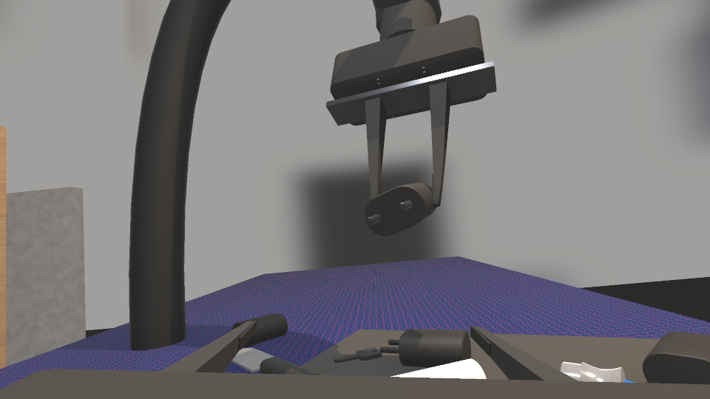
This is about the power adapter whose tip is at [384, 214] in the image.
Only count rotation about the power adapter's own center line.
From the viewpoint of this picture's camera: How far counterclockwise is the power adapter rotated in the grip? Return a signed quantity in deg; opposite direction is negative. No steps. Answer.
17
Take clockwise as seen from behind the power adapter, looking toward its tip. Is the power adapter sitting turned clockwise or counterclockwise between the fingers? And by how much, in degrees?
Clockwise, 17 degrees
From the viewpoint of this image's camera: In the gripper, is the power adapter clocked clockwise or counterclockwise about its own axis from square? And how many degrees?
Counterclockwise, 17 degrees
